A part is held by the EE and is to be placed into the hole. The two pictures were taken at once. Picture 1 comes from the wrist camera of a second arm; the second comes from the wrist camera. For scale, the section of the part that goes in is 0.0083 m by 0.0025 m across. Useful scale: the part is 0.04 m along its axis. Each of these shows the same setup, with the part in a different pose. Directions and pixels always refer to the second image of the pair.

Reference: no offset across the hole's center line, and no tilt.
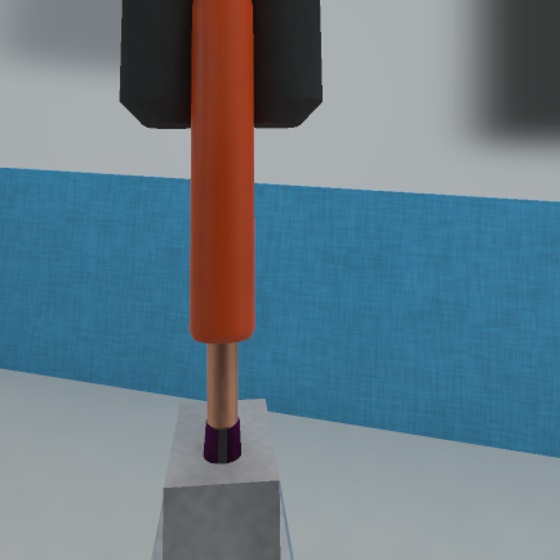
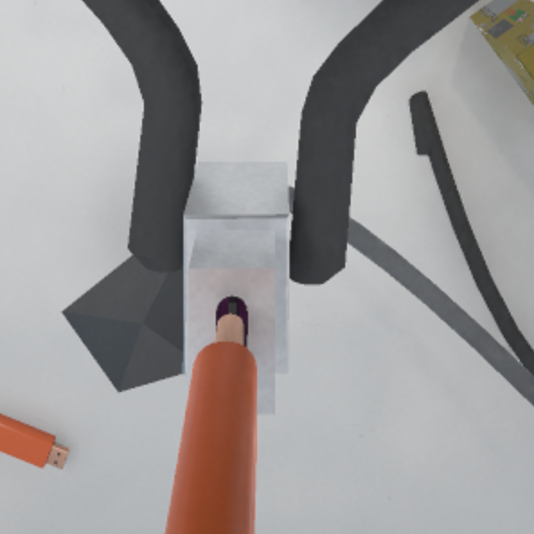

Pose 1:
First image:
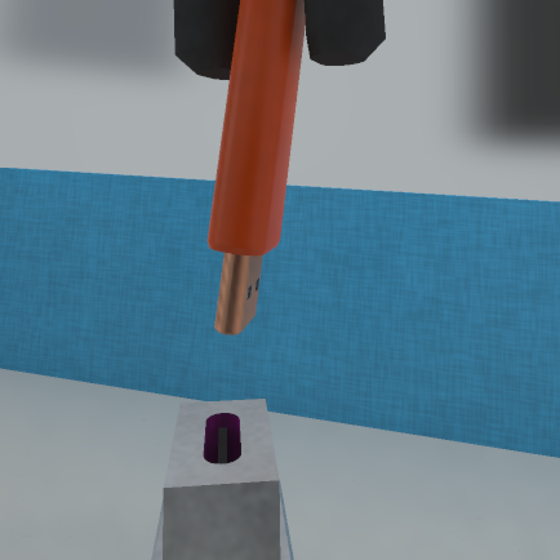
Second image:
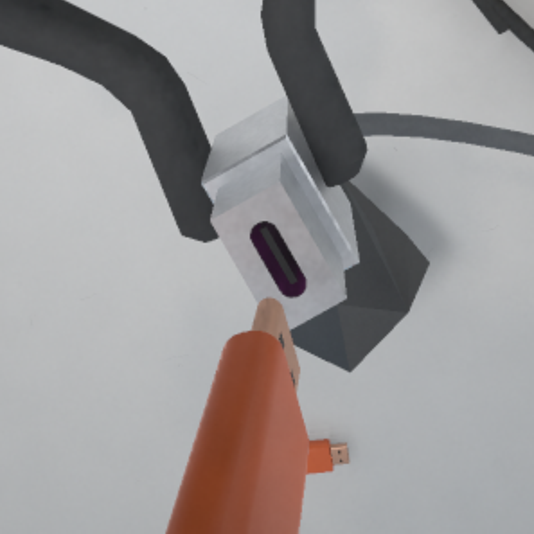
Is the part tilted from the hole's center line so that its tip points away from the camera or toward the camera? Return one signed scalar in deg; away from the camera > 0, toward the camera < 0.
-4

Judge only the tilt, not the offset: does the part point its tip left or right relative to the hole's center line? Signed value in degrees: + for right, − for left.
7

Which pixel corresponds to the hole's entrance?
(278, 259)

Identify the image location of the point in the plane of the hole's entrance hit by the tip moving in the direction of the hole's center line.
(281, 287)

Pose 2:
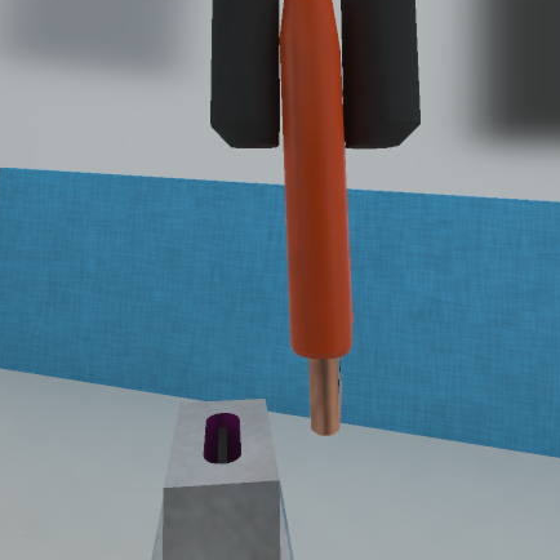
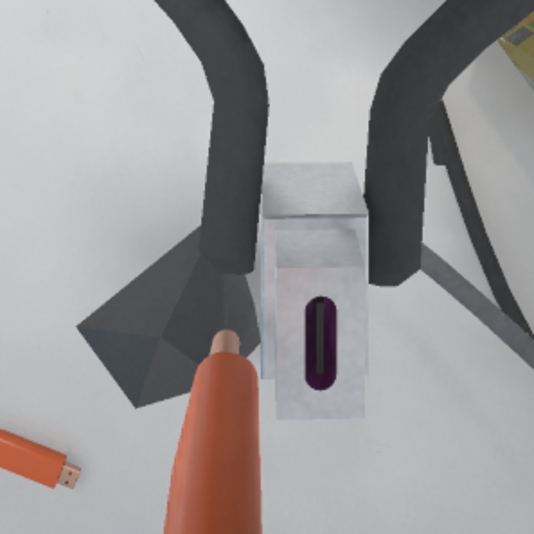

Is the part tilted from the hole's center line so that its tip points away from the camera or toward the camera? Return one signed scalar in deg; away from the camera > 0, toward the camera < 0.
2

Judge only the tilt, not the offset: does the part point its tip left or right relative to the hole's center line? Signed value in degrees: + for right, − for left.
-2

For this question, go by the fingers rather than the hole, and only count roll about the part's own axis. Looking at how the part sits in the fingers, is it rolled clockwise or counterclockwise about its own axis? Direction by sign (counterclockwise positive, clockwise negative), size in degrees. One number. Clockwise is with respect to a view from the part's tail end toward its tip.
-14

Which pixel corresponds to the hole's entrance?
(320, 343)

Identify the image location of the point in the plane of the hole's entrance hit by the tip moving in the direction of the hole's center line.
(218, 370)

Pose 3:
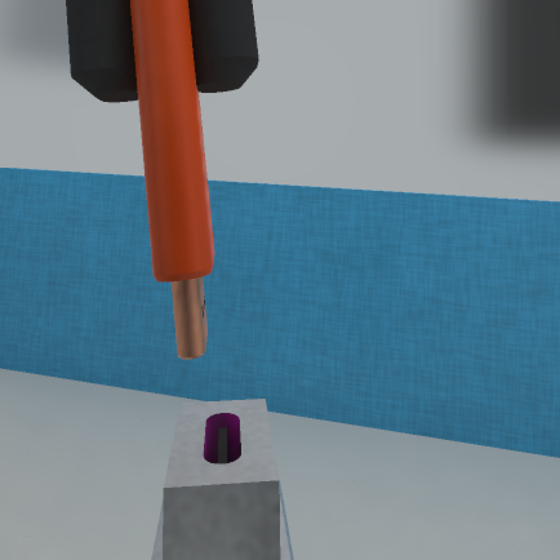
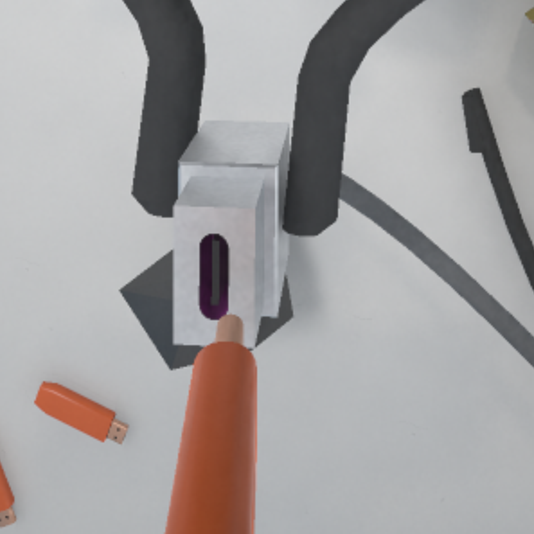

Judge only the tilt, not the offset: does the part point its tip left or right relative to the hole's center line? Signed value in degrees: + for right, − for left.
-6

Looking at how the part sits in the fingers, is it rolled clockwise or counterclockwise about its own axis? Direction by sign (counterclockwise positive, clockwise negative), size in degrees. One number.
0

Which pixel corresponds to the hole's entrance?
(213, 276)

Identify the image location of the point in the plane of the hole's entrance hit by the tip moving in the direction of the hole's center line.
(240, 318)
